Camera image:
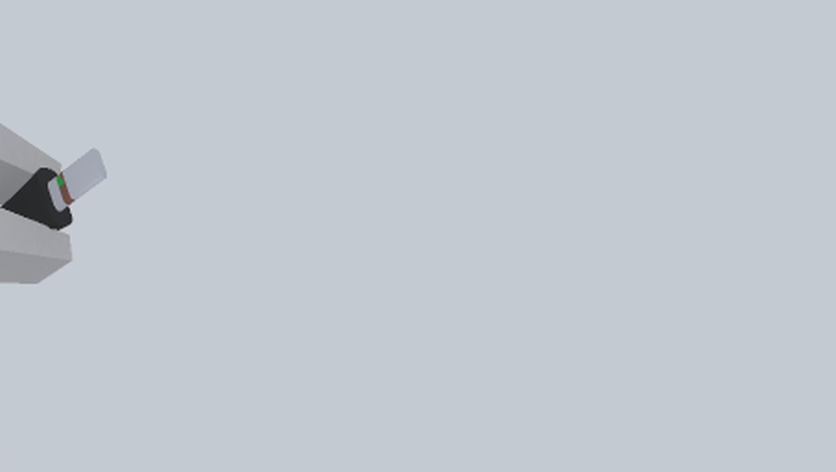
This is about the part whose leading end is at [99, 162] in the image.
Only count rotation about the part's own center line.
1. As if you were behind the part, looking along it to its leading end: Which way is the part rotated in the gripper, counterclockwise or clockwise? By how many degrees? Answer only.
clockwise, 16°
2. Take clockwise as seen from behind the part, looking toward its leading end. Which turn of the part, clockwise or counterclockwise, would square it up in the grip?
counterclockwise
